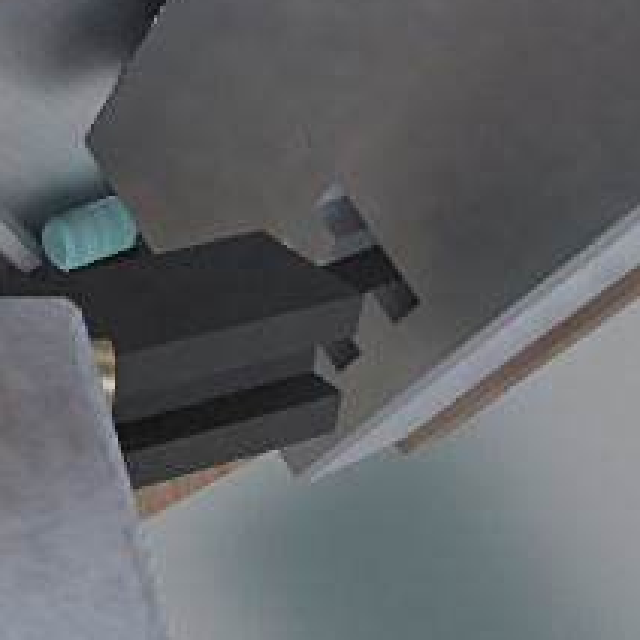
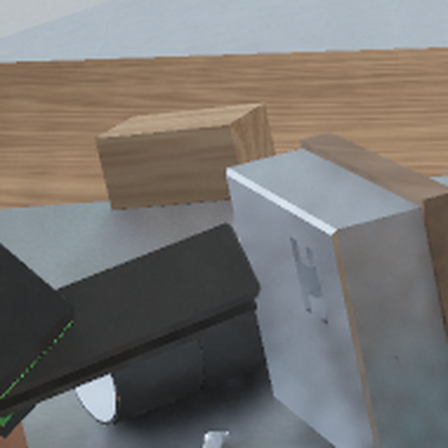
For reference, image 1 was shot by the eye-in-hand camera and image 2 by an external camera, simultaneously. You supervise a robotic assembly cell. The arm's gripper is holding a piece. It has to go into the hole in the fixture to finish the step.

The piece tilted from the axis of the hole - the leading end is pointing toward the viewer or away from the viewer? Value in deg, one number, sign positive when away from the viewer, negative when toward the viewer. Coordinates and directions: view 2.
-1
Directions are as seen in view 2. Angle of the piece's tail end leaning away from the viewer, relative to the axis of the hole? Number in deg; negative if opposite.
+1
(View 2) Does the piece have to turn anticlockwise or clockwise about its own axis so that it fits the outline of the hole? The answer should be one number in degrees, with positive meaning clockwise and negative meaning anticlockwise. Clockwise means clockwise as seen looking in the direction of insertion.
+33
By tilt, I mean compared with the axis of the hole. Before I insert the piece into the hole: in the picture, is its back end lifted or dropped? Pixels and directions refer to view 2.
Dropped
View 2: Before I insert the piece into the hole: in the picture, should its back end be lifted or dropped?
Lifted
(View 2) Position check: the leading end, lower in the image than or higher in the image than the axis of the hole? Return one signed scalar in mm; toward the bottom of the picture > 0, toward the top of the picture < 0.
-6
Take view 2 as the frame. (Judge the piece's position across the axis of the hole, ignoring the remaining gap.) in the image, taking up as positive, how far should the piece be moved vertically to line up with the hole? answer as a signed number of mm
-6 mm
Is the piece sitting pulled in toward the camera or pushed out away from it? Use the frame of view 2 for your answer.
Pushed out away from the camera, 3 mm.
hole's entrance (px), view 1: x=337, y=280
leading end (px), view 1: x=304, y=328
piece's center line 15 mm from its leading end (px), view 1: x=193, y=356
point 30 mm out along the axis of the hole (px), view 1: x=140, y=357
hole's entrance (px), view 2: x=308, y=280
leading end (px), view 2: x=244, y=268
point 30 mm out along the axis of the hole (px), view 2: x=179, y=315
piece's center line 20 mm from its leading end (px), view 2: x=161, y=301
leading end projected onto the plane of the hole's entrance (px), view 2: x=297, y=253
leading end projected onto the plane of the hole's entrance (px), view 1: x=384, y=295
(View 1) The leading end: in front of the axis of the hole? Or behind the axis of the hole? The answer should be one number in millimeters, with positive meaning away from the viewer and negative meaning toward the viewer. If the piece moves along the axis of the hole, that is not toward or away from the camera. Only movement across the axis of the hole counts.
-6
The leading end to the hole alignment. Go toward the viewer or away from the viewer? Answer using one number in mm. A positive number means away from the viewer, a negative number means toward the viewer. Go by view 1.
+6
